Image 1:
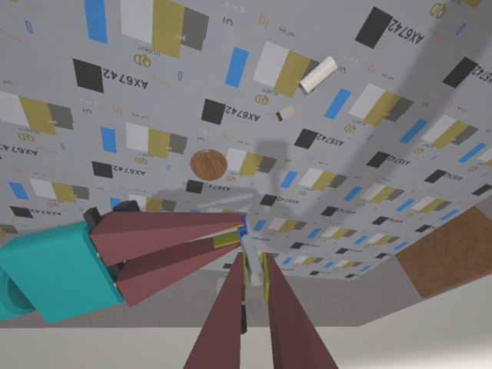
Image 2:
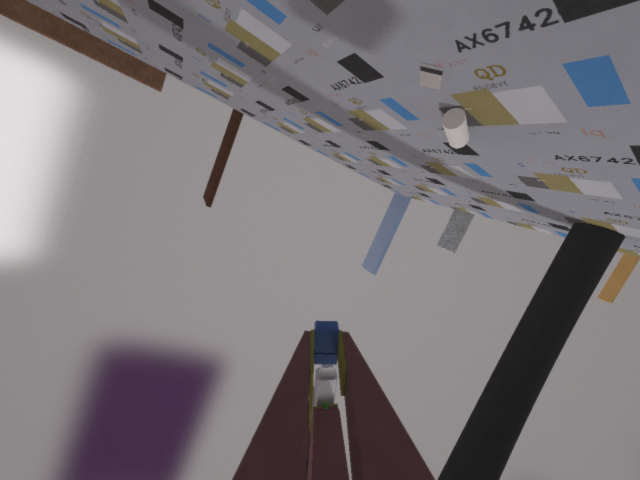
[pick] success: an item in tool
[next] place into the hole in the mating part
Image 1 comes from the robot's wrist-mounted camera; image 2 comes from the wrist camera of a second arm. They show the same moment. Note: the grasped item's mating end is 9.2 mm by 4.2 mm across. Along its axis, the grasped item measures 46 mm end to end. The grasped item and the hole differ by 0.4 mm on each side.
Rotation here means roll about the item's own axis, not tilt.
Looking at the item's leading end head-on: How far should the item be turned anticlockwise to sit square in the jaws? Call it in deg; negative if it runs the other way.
0

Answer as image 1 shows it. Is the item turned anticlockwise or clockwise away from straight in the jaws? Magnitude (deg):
0 degrees
